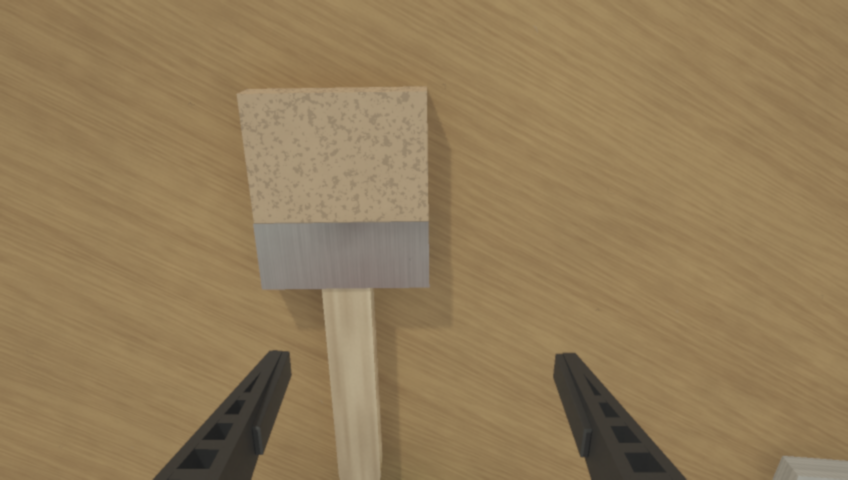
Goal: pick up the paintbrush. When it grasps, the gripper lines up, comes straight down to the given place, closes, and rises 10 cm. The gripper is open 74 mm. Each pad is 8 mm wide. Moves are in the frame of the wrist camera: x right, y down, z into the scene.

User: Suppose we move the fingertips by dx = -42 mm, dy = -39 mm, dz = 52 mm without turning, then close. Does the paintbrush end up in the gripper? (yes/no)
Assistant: no

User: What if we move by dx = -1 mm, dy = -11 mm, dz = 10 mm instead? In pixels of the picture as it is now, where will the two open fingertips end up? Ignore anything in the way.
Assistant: [294, 320] and [541, 322]

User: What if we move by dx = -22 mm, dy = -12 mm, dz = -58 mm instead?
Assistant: [98, 363] and [506, 366]

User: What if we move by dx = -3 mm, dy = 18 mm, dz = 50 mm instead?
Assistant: [314, 383] and [514, 384]

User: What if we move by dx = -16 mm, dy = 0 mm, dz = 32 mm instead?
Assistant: [265, 342] and [485, 344]

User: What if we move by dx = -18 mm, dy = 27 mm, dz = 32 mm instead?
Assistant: [259, 424] and [479, 425]

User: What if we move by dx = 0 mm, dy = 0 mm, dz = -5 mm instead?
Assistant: [287, 366] and [557, 368]

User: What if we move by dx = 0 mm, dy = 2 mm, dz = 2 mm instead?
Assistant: [292, 368] and [552, 370]

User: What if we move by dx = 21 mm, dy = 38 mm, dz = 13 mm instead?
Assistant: [368, 477] and [611, 478]
